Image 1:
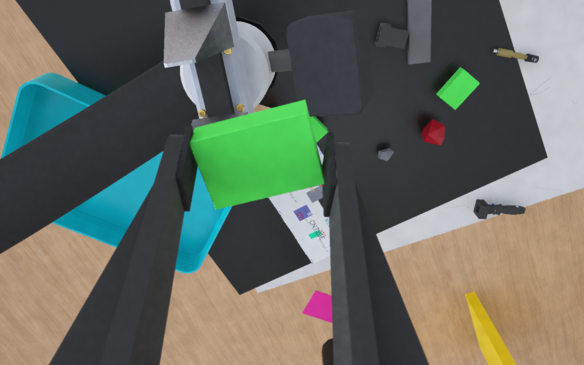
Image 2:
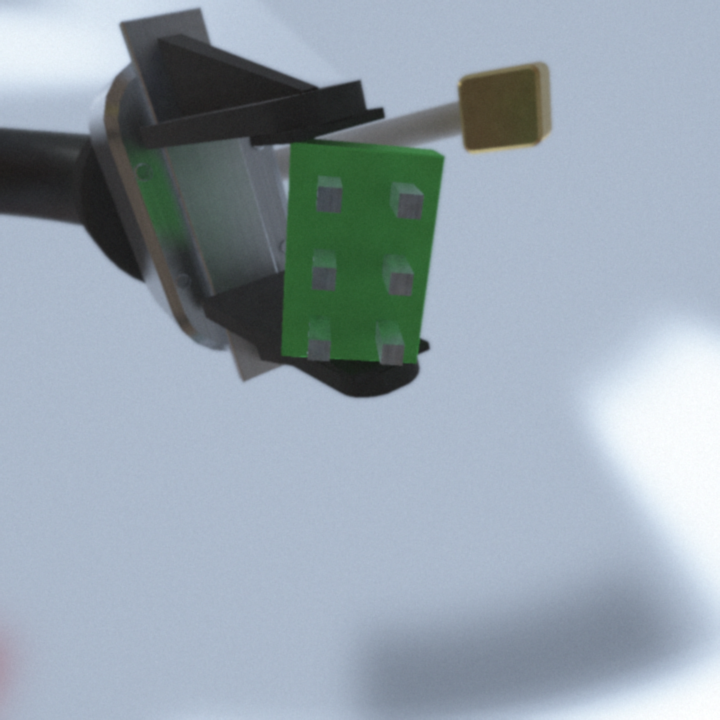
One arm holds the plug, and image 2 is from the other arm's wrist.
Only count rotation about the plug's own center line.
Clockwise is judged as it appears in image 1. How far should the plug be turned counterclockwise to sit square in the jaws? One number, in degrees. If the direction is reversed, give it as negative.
-18
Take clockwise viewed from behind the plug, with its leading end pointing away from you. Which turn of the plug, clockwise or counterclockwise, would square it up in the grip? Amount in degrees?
Clockwise, 18 deg
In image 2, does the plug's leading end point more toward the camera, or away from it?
Toward
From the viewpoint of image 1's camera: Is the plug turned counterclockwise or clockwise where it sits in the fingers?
Counterclockwise
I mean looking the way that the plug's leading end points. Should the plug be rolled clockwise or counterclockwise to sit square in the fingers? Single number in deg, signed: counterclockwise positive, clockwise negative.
-18
